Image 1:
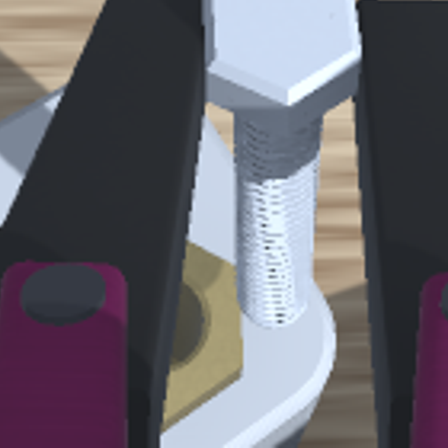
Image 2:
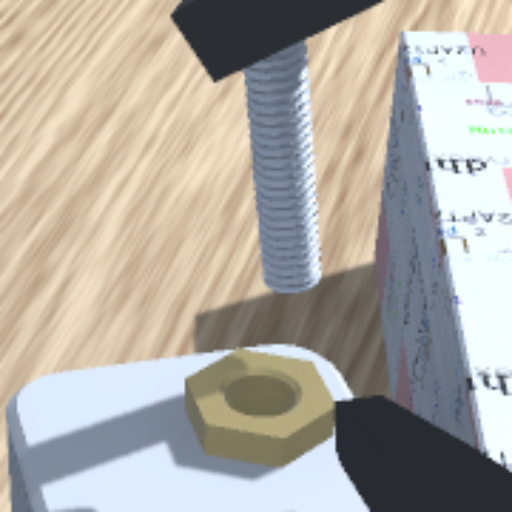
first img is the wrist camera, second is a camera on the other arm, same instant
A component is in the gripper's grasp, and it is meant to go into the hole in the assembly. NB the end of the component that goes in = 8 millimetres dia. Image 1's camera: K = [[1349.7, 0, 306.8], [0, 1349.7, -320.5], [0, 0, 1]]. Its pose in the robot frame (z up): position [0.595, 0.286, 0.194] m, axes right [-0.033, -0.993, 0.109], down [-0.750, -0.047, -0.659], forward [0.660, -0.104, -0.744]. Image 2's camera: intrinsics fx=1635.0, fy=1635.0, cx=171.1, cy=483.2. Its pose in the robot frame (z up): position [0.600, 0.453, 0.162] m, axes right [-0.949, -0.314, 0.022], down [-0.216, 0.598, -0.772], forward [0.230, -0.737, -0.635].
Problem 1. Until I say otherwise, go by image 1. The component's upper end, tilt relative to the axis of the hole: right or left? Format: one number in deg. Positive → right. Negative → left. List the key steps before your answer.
Lower end at (273, 291)
30 mm back along its center line: (277, 145)
If it were straight, that would be at (303, 183)
The difference has a component of 31.7 px left
At about 11.17 px/mm, that's 31.7 / 11.17 = 2.8 mm
Its upper end leans asin(2.8 / 30) = 5° that way, so its lower end points right
Answer: -5
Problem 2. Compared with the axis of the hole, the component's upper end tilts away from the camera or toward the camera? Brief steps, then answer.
If it were straight, the component would be seen about 18° from end-on
It's seen about 24° from end-on
Its upper end leans 24 - 18 = 6° away from the camera, so its lower end points toward the camera
Answer: away
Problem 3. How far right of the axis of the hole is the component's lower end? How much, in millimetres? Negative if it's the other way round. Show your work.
Lower end at (273, 291), hole at (161, 319)
Gap along the axis ≈ 10.9 mm
Pushed straight in, it lands at (264, 323)
Its miss has a component of 102.1 px right
Scale that way ≈ 9.01 px/mm
Offset = 102.1 / 9.01 = 11.3 mm
Answer: 11.3
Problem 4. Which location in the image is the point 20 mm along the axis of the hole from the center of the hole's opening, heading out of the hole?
(166, 257)
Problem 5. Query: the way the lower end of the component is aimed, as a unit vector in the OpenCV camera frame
[-0.03, 0.74, 0.67]
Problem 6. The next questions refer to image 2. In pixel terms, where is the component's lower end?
(292, 278)
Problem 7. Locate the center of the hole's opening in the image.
(260, 391)
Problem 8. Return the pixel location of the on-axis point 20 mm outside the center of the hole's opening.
(269, 261)
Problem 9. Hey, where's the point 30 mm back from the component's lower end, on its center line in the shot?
(276, 72)
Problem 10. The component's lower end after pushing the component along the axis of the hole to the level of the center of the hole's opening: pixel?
(286, 346)
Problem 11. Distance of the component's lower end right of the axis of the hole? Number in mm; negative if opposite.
3.0
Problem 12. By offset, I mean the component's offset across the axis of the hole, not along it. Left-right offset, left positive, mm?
-3.0 mm
